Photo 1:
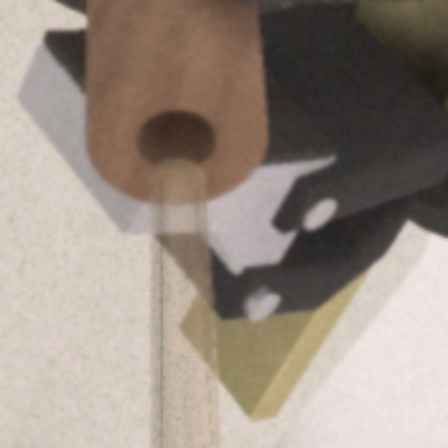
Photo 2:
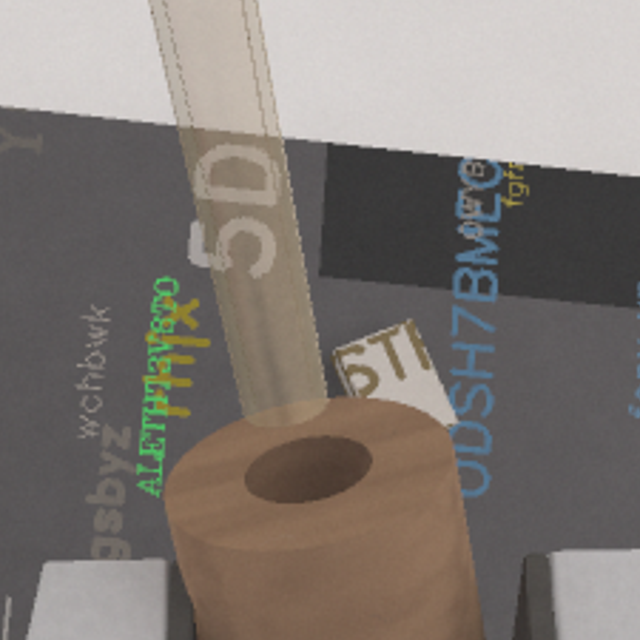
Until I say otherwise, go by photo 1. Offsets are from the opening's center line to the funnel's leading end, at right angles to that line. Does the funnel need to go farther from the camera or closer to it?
Closer to the camera, by 1 mm.

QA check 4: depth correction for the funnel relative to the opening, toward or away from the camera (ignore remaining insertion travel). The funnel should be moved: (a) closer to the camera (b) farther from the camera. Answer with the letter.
a

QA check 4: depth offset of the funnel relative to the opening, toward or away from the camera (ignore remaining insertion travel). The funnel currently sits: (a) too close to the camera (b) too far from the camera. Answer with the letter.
b
